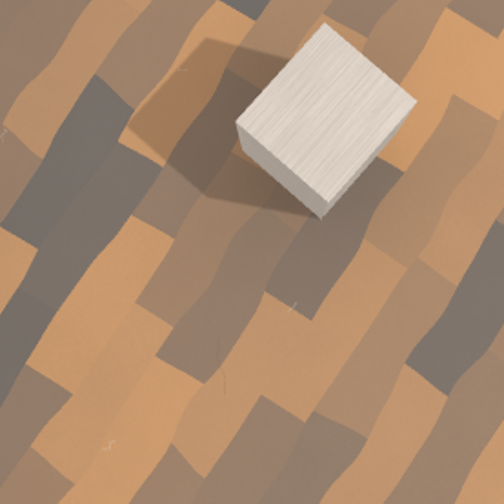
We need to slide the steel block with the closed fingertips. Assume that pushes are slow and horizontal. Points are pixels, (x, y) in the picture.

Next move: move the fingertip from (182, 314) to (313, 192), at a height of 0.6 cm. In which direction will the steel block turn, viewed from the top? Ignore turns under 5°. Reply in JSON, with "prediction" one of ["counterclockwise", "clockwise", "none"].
{"prediction": "counterclockwise"}
